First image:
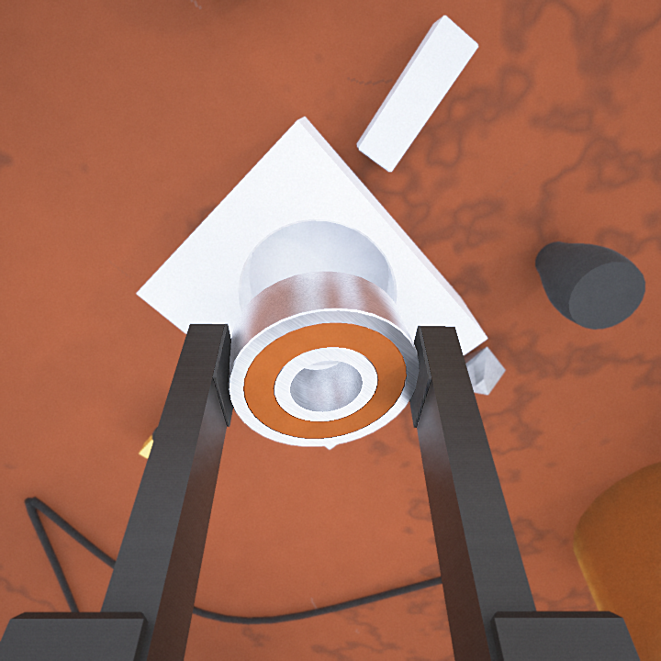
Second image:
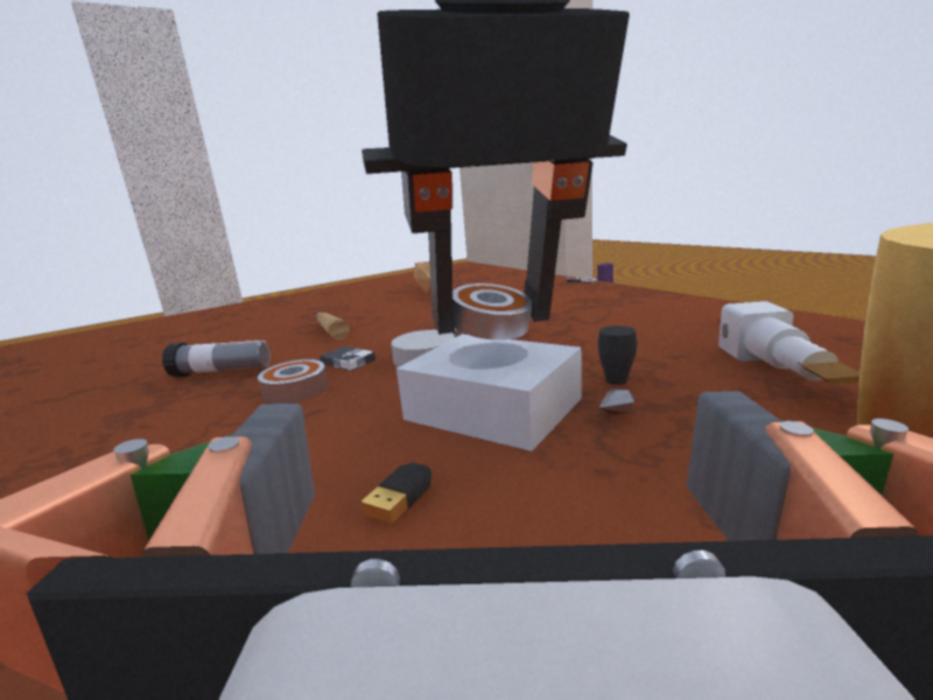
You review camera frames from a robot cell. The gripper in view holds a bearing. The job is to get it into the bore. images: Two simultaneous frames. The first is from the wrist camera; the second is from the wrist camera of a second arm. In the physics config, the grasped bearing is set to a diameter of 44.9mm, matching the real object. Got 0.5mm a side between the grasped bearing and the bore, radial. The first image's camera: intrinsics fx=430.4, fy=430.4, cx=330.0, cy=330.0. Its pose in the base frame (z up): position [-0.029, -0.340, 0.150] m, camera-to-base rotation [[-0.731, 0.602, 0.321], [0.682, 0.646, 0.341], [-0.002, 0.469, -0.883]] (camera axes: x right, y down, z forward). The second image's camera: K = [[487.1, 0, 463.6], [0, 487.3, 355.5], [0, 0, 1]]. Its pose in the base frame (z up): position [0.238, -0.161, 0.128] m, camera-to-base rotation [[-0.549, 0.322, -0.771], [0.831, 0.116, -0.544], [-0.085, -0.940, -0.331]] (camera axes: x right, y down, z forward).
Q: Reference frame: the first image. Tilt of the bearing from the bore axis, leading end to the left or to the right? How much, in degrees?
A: 8° left

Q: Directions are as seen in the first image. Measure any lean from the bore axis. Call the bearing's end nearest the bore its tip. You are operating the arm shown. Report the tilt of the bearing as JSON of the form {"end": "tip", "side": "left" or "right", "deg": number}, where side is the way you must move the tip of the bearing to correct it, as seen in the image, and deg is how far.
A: {"end": "tip", "side": "right", "deg": 8}

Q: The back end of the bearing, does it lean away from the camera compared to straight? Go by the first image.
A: Yes

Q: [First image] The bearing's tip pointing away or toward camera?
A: toward

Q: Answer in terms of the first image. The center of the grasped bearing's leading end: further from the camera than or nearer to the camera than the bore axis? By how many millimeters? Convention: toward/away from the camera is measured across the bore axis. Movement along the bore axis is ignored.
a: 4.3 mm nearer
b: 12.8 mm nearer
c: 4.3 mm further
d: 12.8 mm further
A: c

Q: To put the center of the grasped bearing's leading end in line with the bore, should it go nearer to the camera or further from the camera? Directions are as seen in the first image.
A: nearer
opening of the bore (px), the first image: [317, 298]
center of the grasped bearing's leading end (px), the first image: [319, 346]
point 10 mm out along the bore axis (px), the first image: [316, 313]
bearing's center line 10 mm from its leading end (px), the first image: [324, 372]
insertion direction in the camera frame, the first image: [0.00, -0.47, 0.88]
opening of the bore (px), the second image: [487, 354]
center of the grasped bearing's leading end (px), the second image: [488, 322]
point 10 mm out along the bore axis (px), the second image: [486, 338]
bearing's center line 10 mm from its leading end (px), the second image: [490, 305]
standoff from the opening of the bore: 20.6 mm
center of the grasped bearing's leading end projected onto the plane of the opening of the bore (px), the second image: [491, 356]
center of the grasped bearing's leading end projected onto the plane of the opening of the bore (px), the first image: [321, 311]

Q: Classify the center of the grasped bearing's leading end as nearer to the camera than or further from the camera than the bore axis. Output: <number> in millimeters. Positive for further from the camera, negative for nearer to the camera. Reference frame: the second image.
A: -4.0

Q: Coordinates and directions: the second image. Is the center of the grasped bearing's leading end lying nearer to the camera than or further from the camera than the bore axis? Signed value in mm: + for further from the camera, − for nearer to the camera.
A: -4.0
